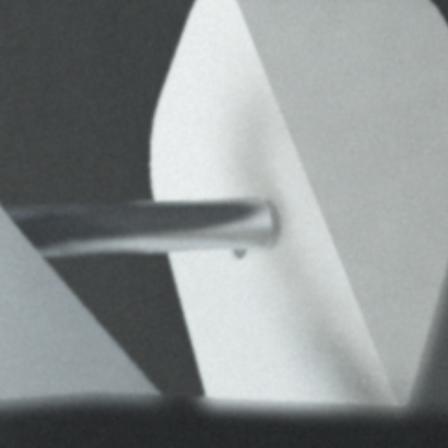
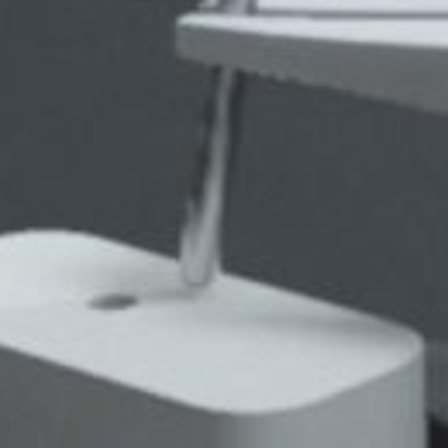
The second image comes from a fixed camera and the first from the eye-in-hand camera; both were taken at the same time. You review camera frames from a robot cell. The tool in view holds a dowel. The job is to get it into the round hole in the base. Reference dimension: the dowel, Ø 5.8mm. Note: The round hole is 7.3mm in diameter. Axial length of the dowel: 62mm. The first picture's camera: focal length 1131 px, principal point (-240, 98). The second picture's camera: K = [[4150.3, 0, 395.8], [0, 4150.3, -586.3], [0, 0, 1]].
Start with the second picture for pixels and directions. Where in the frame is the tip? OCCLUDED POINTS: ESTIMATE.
(197, 281)

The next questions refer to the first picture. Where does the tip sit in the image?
(264, 221)

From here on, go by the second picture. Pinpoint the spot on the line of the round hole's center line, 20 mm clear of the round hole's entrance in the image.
(108, 162)

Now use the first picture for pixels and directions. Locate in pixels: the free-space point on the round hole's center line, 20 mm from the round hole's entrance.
(73, 222)

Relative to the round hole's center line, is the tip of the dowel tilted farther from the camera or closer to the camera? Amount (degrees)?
farther, 9°

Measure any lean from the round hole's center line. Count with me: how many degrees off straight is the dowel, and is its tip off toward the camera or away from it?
9 degrees, away from the camera.

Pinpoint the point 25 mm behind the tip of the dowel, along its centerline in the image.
(50, 231)

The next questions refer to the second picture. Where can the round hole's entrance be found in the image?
(112, 301)

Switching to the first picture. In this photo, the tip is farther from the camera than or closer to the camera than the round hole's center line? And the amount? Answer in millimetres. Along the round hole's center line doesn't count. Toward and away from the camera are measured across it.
closer, 12.2 mm

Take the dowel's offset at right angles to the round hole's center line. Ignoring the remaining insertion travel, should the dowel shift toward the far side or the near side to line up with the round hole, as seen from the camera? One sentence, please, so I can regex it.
It should shift toward the far side.

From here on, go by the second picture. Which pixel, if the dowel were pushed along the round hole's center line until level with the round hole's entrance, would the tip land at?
(198, 293)

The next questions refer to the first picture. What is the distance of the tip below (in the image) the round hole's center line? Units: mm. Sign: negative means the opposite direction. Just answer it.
-1.0

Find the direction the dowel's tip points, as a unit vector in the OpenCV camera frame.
[0.99, -0.03, 0.13]

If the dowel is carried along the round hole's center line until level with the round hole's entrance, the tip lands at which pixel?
(280, 222)

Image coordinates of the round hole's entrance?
(237, 228)
